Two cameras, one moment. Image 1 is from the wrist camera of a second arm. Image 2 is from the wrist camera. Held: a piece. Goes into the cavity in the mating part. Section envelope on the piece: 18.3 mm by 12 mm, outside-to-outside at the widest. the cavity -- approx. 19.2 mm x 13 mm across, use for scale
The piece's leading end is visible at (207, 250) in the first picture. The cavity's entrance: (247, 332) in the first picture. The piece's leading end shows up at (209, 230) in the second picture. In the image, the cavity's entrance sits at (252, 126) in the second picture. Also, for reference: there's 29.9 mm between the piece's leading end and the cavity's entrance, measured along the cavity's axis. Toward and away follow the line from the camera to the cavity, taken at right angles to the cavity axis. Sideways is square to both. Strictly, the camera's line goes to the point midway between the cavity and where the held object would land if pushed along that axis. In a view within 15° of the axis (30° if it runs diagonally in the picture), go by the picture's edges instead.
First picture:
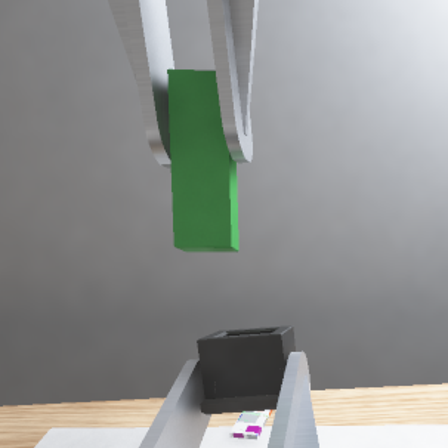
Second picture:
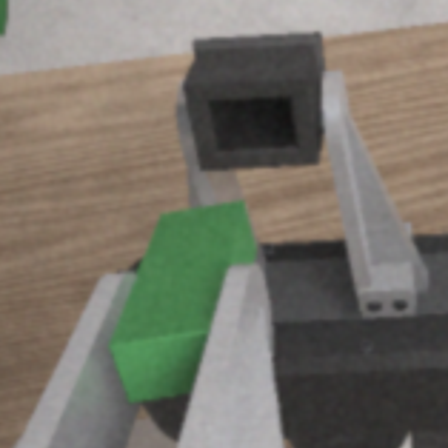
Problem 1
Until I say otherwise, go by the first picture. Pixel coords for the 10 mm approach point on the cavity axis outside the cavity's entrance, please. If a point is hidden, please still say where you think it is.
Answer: (244, 304)
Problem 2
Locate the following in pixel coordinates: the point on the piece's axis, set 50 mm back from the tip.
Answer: (202, 95)
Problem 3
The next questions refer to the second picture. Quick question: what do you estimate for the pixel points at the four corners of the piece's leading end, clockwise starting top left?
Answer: (163, 214), (242, 201), (254, 246), (177, 258)
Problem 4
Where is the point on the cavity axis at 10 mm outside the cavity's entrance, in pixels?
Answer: (246, 145)
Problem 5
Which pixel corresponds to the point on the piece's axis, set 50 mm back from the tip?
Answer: (175, 350)
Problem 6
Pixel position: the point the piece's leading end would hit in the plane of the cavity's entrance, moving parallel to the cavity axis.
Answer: (230, 166)
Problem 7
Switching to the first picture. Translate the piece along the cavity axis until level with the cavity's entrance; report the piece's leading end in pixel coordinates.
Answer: (219, 337)
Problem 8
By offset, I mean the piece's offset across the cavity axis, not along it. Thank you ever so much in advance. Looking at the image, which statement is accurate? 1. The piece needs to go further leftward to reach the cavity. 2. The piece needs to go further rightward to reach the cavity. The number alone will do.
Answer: 2
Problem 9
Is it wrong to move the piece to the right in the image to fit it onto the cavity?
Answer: No
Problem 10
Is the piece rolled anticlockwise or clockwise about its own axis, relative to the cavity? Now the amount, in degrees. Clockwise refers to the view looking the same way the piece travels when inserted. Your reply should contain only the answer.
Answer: anticlockwise, 5.0 deg
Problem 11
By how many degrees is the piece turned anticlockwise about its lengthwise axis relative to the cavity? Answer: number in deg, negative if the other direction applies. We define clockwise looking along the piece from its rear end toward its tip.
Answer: 5.0
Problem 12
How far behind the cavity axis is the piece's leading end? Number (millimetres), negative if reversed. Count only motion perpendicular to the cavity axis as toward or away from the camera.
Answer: -7.8
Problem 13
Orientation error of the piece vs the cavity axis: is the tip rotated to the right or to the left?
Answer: left
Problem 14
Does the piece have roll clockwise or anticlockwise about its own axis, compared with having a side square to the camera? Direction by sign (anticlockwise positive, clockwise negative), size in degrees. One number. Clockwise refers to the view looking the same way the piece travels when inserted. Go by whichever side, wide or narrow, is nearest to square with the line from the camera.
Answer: -14.0
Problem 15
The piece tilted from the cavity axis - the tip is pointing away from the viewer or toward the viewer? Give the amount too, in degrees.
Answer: toward, 4.8 deg
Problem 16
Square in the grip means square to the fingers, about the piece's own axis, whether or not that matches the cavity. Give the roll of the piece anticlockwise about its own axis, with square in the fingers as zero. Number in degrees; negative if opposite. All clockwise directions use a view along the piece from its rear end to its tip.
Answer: 3.8
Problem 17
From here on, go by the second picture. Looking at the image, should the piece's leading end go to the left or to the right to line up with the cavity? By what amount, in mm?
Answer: right, 2.2 mm
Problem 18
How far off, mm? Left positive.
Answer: 2.2 mm
